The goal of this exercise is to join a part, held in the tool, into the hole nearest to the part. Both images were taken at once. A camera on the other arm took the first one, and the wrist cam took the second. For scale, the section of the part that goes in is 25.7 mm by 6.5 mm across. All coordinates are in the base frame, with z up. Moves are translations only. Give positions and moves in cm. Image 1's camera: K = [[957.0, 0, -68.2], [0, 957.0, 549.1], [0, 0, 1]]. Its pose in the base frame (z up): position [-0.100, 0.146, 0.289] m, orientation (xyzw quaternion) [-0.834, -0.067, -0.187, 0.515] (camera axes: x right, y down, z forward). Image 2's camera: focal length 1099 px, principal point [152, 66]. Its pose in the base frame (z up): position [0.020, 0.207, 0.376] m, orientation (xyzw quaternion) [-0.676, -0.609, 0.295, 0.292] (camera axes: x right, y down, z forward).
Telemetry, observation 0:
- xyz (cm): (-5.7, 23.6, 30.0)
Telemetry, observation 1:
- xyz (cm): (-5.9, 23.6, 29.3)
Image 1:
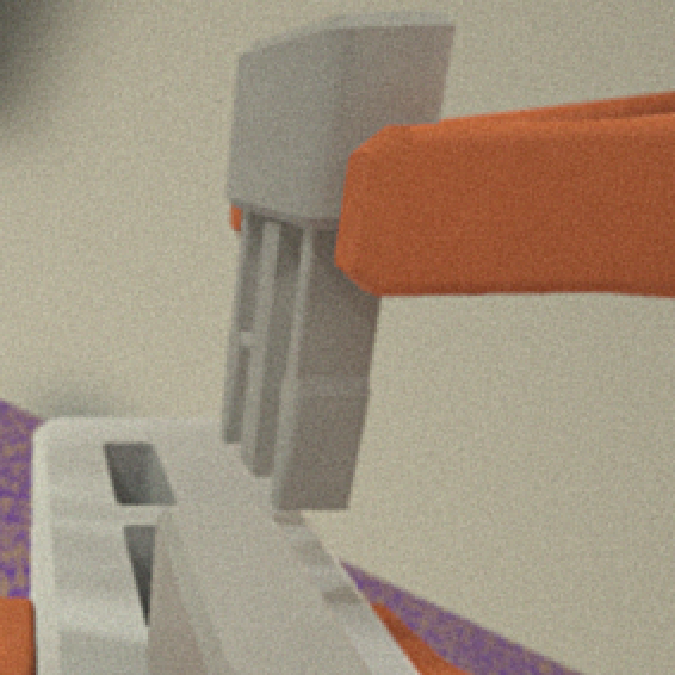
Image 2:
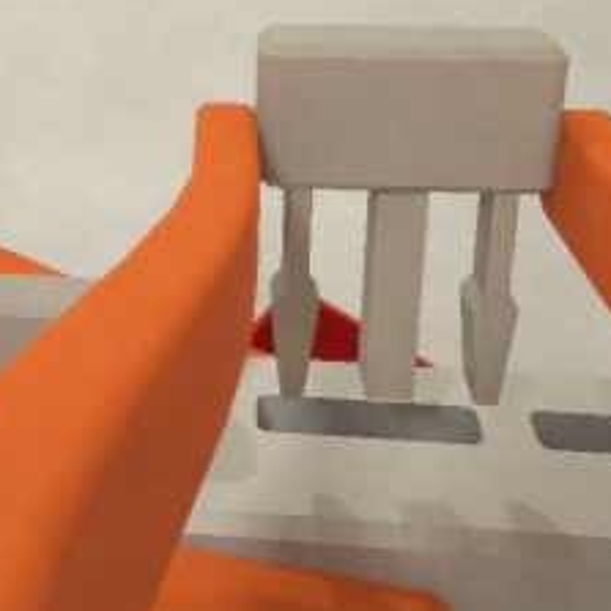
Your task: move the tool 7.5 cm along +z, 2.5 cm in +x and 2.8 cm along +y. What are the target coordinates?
(-3.4, 26.4, 36.8)
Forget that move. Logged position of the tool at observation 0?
(-5.7, 23.6, 30.0)
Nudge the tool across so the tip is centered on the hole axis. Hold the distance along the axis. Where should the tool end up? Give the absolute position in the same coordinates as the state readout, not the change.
(-6.8, 23.7, 28.9)
